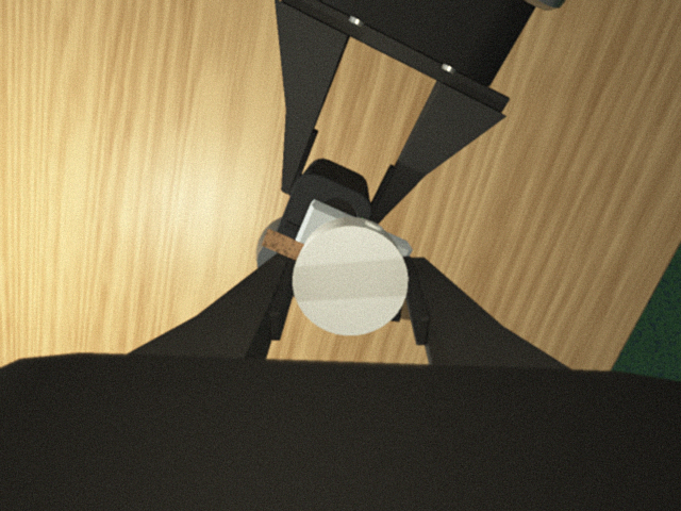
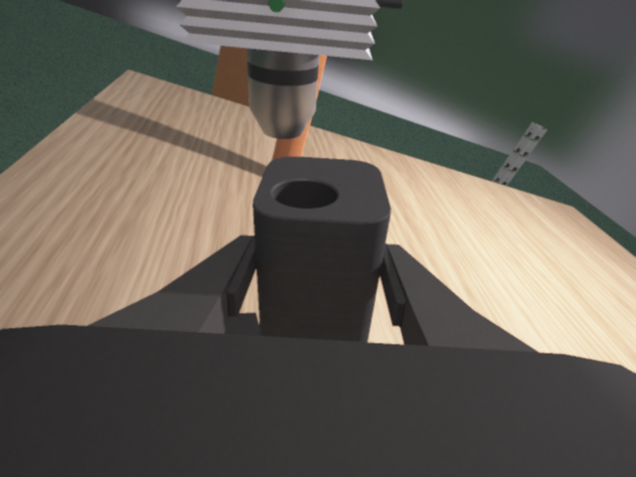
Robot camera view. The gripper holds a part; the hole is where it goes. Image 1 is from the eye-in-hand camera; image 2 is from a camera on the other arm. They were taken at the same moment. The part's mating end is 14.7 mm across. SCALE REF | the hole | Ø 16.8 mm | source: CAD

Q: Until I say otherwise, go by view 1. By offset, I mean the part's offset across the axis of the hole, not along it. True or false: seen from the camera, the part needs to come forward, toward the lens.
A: True
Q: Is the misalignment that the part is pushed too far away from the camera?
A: Yes
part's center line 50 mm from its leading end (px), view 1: (350, 274)
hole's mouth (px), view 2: (305, 192)
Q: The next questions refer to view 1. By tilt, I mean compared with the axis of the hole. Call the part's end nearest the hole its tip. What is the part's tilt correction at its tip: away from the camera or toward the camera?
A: The tip needs 6° toward the camera.
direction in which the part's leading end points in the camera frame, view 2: [-0.08, 0.77, 0.63]
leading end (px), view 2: (282, 130)
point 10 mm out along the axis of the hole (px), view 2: (306, 155)
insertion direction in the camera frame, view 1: [0.02, -0.36, 0.93]
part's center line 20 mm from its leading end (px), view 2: (283, 33)
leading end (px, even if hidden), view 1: (349, 234)
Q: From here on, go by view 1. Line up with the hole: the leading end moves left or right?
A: left
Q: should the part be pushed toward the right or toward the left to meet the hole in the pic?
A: toward the left
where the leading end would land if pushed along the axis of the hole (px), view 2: (282, 192)
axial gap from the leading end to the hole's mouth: 15.8 mm
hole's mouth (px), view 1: (337, 218)
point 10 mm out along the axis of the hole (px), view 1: (336, 225)
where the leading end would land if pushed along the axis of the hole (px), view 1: (350, 222)
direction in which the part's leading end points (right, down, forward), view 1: [0.01, -0.27, 0.96]
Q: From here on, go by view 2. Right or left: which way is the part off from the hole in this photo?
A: It's off to the left.
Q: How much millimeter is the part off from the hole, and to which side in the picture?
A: 5.7 mm to the left
